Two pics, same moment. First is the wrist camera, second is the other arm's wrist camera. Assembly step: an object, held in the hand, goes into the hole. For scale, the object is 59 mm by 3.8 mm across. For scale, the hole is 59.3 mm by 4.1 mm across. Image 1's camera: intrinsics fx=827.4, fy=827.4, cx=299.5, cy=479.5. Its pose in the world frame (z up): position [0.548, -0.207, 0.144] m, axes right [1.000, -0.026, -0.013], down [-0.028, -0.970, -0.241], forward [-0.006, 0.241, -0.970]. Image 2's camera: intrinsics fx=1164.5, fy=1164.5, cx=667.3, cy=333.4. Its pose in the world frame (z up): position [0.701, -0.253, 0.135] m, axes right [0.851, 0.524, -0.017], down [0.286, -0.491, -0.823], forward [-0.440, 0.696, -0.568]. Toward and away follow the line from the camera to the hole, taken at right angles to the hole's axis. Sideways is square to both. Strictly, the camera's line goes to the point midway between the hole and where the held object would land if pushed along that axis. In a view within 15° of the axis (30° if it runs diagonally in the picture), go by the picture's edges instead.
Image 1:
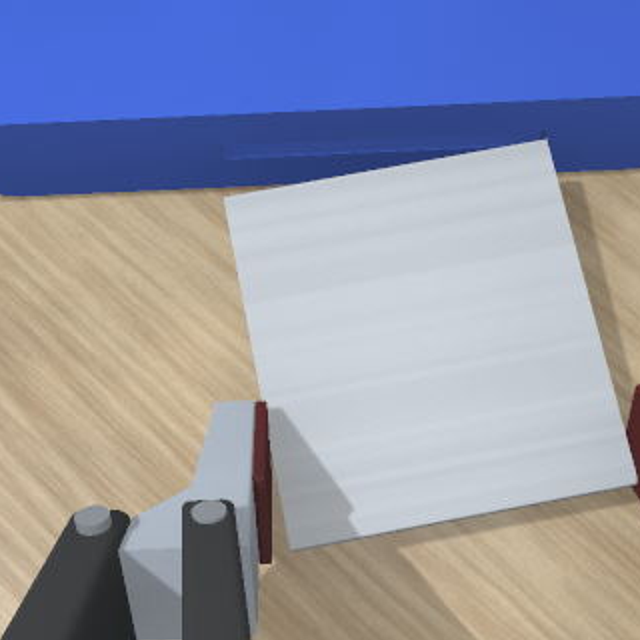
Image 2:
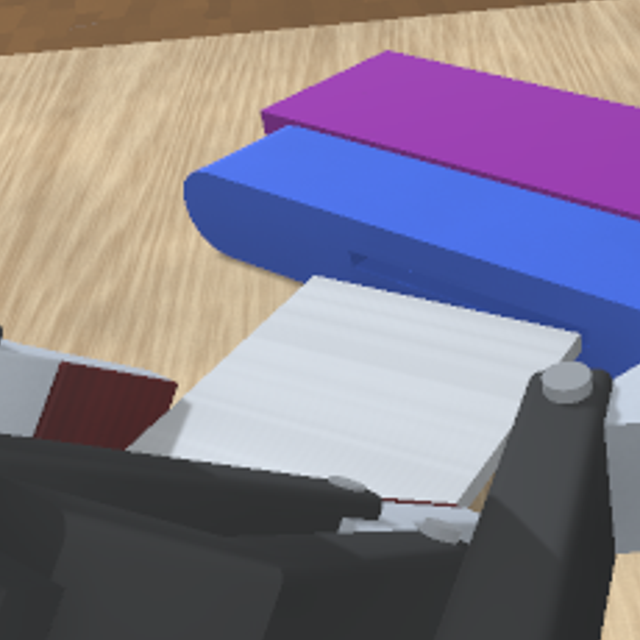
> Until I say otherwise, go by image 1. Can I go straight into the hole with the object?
No. Tilt the object's rear end 8° to the left and 5° nearer to the camera, pivoting on its leading end. Then push it straight in.
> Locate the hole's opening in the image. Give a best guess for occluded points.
(382, 145)
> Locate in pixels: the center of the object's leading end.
(384, 173)
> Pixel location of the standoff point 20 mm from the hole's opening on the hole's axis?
(390, 243)
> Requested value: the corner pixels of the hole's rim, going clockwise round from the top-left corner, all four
(219, 145), (548, 130), (541, 144), (221, 159)
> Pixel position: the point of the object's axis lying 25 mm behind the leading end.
(414, 301)
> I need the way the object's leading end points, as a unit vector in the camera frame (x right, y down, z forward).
[-0.19, -0.97, 0.17]
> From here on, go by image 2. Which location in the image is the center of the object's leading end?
(443, 310)
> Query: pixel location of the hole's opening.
(463, 296)
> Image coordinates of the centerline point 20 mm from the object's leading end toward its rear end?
(386, 374)
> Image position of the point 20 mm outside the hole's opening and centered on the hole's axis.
(394, 348)
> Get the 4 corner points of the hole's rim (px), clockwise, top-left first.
(349, 250), (588, 329), (589, 348), (352, 267)
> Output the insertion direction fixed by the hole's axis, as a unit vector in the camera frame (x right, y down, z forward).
[0.51, -0.50, 0.70]
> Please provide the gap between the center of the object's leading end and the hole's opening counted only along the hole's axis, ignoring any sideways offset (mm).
6 mm
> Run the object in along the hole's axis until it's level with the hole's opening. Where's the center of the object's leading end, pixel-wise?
(463, 296)
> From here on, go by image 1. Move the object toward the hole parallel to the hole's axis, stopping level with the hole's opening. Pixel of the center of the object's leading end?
(382, 144)
